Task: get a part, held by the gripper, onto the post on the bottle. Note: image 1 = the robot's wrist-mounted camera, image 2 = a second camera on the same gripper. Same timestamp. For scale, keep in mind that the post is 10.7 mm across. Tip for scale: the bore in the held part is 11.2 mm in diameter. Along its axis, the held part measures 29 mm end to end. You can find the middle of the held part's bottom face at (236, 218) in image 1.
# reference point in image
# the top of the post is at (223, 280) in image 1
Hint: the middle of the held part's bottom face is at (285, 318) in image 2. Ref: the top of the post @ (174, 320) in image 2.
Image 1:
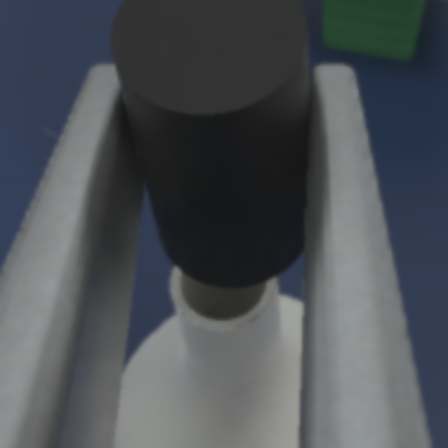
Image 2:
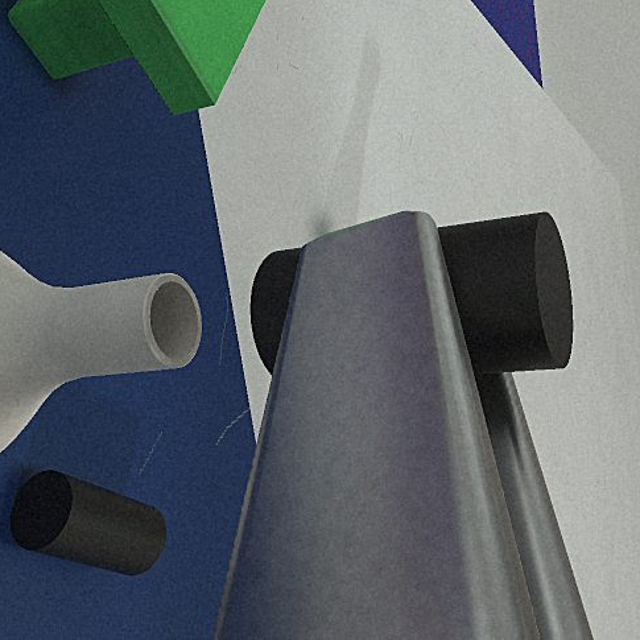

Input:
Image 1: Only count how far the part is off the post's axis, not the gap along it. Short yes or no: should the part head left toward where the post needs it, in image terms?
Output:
Yes
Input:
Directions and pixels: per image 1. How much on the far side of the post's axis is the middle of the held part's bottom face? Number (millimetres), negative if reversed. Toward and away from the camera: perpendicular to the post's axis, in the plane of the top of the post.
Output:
-0.5
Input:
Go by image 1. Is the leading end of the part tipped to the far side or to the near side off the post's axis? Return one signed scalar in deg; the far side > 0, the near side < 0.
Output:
1
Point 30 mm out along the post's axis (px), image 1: (195, 113)
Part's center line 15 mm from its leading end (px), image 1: (223, 130)
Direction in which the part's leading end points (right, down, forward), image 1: [0.00, 0.58, 0.81]
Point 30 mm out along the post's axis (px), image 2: (429, 288)
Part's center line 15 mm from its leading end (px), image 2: (417, 304)
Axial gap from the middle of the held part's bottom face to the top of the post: 12.9 mm
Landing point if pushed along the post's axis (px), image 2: (185, 329)
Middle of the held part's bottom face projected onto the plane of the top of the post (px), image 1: (244, 281)
